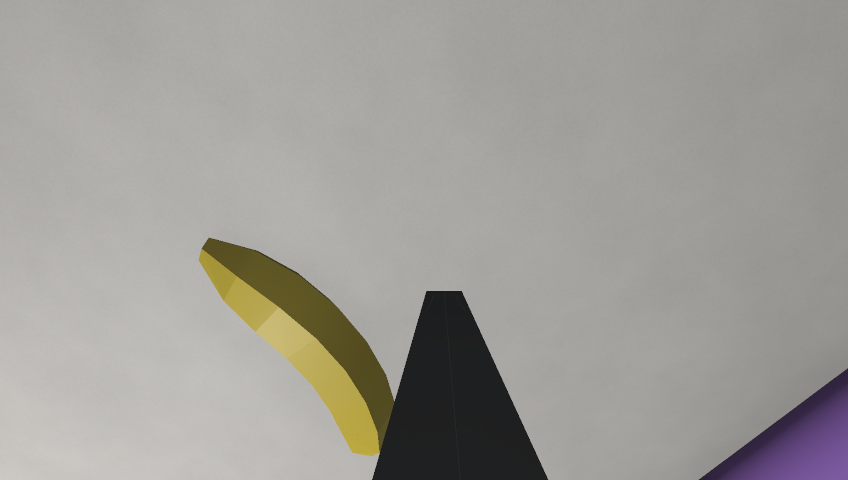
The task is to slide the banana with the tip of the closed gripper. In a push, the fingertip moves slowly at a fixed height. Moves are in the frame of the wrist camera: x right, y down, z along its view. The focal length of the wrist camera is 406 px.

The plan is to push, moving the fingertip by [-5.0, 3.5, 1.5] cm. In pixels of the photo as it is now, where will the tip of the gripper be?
[315, 380]

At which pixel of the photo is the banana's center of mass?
[325, 358]

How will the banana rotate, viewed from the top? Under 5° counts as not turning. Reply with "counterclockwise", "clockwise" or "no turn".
clockwise
